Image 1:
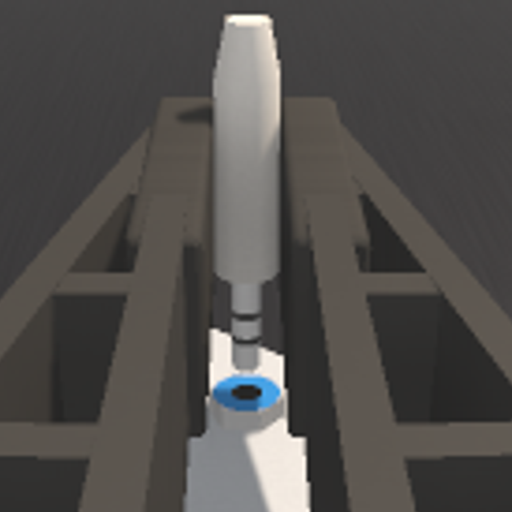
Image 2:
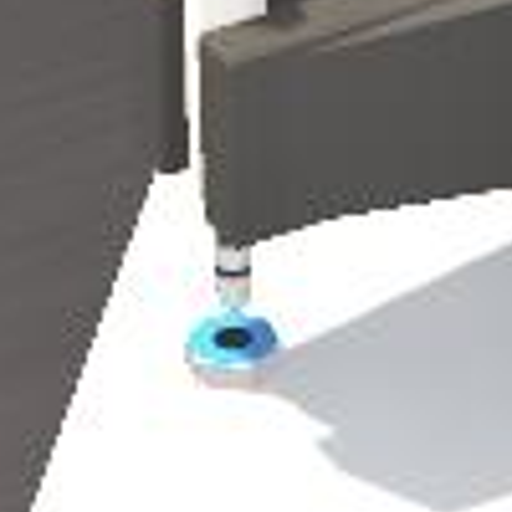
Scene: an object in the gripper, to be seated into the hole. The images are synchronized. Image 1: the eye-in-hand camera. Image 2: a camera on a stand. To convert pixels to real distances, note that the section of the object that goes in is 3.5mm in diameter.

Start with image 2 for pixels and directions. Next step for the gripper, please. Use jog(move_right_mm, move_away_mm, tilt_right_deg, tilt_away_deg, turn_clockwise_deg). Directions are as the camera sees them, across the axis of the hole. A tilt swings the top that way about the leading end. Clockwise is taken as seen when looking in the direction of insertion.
jog(-0.2, -0.1, 0, 0, 0)

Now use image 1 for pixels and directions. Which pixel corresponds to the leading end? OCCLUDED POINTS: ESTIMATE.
[246, 367]

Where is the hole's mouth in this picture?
[246, 392]

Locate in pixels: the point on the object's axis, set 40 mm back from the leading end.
[247, 65]

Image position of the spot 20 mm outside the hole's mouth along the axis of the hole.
[246, 254]

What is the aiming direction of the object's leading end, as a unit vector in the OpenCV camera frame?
[-0.01, 0.93, 0.38]

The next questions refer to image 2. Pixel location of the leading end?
[234, 304]

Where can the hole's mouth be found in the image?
[232, 338]

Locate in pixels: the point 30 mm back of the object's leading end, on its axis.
[226, 39]

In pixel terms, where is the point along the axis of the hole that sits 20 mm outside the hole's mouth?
[228, 166]

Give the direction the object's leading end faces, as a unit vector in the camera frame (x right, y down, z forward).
[0.05, 0.76, 0.65]

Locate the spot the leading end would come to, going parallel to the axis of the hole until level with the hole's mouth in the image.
[235, 338]

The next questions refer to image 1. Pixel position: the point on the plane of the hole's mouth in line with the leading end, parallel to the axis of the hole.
[246, 393]

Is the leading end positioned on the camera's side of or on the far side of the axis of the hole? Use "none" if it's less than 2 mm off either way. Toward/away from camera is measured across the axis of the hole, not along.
none

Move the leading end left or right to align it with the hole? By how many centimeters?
0.00 cm

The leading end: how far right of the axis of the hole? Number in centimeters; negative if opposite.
0.00
